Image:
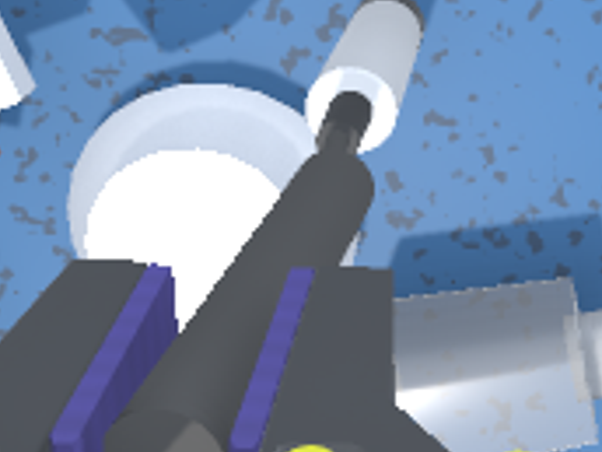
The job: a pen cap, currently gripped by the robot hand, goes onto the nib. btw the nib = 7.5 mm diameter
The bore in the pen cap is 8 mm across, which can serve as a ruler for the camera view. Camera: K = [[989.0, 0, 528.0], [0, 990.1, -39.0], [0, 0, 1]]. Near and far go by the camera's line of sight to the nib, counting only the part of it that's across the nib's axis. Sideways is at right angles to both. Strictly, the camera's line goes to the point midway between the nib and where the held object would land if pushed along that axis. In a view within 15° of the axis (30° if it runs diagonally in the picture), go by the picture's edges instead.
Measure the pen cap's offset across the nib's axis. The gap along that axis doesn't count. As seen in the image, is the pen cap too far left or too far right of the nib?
Too far right
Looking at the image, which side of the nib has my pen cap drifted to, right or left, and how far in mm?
Right, 2.2 mm
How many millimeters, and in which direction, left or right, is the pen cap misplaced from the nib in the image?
2.2 mm, right
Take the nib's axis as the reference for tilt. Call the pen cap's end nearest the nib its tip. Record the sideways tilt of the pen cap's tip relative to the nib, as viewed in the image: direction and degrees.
Right, 5°
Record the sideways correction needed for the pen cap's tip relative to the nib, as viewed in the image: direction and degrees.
Left, 5°
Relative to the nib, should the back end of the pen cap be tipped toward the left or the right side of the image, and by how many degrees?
Toward the right side, 5 degrees
